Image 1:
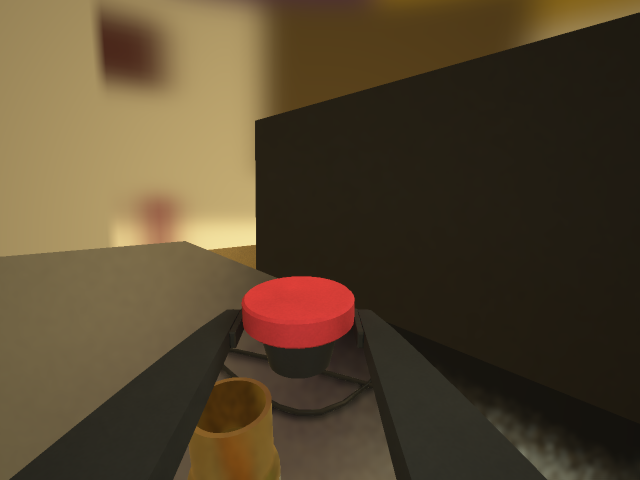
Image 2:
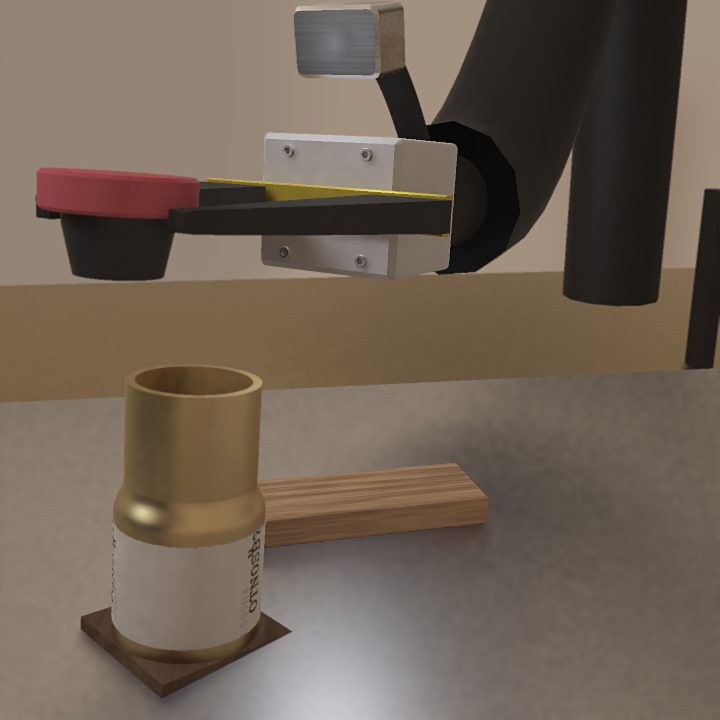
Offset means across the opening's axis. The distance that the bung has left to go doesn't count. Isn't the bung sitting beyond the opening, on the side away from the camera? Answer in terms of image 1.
No
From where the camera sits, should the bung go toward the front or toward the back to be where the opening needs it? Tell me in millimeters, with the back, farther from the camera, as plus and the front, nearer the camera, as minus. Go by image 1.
+9 mm
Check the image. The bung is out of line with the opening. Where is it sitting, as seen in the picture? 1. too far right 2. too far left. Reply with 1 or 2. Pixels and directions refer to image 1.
1
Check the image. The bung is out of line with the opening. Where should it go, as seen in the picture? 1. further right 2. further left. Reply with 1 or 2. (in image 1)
2
